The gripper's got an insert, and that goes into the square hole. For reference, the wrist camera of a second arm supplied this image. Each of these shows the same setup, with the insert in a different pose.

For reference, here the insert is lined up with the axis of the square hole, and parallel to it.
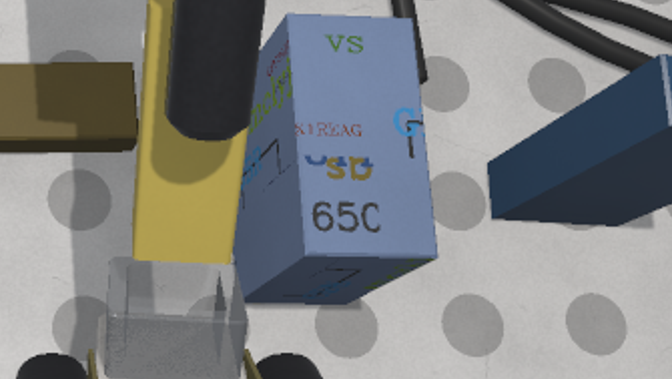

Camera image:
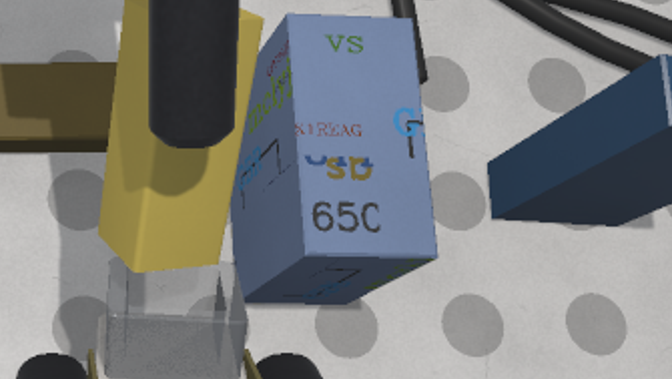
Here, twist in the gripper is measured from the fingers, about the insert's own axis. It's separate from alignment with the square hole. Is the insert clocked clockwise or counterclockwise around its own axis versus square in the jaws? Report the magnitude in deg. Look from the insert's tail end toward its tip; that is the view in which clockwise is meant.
Counterclockwise, 25 degrees
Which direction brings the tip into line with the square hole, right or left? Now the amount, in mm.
Right, 3.6 mm
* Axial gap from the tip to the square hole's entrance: 7.0 mm
